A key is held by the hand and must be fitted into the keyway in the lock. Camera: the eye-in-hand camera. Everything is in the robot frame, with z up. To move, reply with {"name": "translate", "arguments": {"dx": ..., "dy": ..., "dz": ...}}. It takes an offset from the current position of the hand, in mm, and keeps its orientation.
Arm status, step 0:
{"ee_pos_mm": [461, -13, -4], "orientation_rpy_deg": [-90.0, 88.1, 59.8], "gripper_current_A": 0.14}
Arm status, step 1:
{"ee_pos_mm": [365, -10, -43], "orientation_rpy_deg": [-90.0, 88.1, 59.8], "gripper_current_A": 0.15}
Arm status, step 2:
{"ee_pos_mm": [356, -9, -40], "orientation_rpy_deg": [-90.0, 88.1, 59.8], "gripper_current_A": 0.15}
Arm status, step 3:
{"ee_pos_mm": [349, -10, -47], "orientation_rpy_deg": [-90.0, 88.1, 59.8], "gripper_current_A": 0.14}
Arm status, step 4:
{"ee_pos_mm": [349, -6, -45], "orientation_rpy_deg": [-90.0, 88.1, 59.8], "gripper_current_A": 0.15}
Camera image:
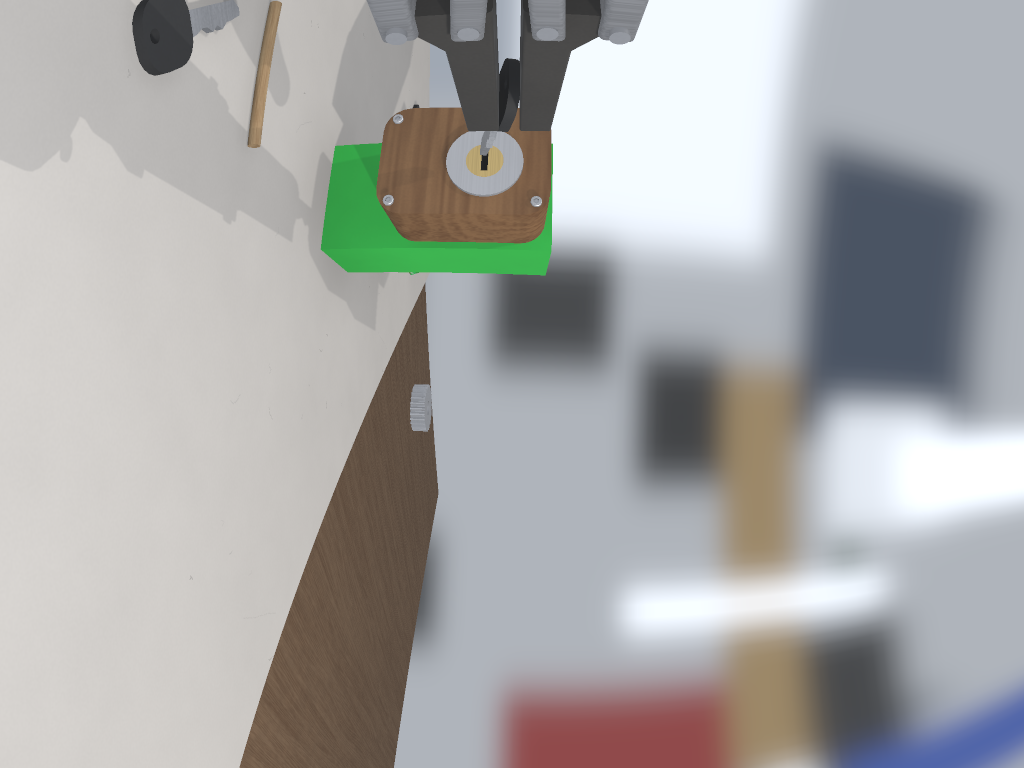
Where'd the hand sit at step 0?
[461, -13, -4]
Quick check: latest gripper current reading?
0.15 A
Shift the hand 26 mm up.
{"name": "translate", "arguments": {"dx": 0, "dy": 0, "dz": 26}}
